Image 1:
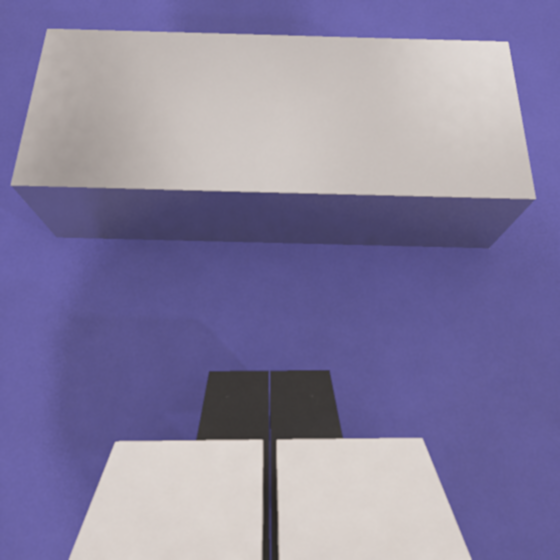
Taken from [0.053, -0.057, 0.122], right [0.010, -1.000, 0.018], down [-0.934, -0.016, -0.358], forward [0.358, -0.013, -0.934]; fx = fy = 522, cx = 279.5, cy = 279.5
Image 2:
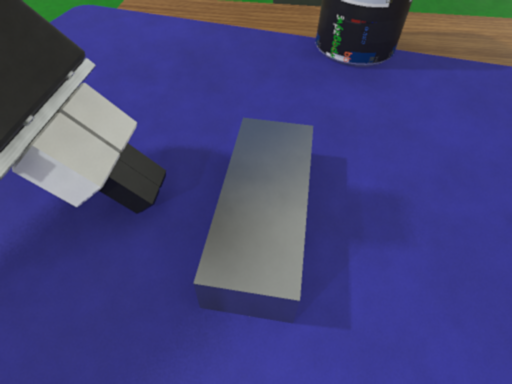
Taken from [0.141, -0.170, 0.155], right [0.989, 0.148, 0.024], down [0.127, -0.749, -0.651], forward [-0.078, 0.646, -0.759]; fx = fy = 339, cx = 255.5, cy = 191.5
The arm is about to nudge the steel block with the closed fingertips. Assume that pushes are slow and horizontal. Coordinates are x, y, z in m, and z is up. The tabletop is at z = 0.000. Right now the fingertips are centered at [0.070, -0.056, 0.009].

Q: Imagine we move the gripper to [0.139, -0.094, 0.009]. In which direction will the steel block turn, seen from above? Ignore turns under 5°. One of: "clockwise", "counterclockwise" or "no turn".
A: counterclockwise

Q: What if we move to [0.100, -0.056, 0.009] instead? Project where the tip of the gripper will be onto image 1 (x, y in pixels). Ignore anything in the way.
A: [271, 266]

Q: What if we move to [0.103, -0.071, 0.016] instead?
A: [335, 244]
